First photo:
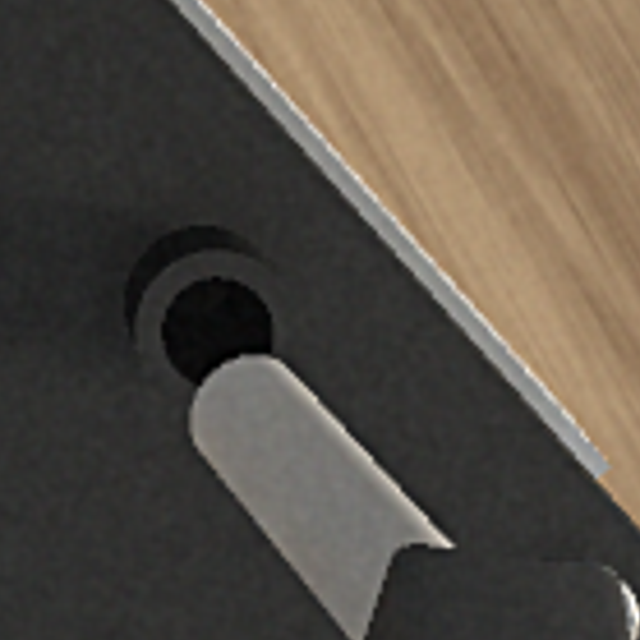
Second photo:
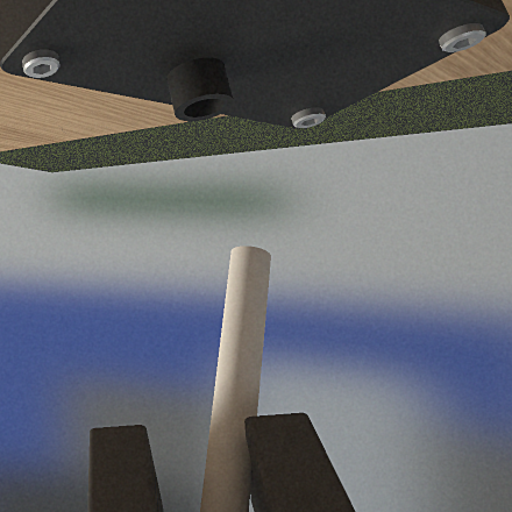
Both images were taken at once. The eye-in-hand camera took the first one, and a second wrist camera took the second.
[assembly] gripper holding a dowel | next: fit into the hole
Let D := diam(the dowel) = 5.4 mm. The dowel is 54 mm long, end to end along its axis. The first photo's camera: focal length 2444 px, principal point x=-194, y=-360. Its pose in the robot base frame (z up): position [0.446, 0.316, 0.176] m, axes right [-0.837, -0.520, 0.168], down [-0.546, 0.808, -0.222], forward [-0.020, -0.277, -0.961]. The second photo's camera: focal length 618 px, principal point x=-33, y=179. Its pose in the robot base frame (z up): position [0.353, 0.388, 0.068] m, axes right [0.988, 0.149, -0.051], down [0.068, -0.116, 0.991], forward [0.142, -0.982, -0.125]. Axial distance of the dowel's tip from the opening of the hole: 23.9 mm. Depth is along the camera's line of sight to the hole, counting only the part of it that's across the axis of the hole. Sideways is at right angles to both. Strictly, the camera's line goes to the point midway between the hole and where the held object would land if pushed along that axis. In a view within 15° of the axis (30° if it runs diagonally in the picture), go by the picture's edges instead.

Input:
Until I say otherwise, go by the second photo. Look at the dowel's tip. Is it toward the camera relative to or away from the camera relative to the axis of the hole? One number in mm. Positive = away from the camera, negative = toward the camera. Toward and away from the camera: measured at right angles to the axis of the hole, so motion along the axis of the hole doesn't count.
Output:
2.4

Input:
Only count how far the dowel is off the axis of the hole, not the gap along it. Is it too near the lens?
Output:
No

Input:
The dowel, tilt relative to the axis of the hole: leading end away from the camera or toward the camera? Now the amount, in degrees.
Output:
away, 14°

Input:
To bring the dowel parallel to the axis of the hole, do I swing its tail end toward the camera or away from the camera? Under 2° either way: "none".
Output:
away

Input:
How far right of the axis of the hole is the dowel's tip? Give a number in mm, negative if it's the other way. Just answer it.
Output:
1.5

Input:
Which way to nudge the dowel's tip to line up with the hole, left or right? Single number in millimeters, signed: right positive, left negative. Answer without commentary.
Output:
-1.5

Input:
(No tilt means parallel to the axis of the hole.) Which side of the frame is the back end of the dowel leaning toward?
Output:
Left

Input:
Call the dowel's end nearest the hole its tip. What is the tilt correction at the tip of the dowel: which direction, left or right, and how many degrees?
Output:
Left, 17°
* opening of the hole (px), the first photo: x=217, y=333
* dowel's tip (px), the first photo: x=246, y=411
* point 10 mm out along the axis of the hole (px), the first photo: x=241, y=382
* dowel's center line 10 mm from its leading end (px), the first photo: x=348, y=531
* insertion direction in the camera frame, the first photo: [0.05, 0.04, 1.00]
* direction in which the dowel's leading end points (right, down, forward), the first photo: [-0.25, -0.19, 0.95]
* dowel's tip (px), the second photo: x=250, y=254
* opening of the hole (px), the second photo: x=203, y=108
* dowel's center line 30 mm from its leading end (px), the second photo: x=228, y=468
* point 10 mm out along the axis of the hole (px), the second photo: x=217, y=165
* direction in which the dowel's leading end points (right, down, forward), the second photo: [0.29, -0.85, 0.44]
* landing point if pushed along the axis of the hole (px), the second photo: x=215, y=111
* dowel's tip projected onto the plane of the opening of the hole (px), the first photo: x=188, y=289

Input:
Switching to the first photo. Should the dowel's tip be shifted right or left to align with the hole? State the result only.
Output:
right

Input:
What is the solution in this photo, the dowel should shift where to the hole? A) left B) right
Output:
B

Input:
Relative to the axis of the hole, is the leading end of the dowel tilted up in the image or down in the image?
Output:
up

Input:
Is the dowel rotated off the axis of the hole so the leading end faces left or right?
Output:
left

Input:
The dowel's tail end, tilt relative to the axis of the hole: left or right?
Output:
right
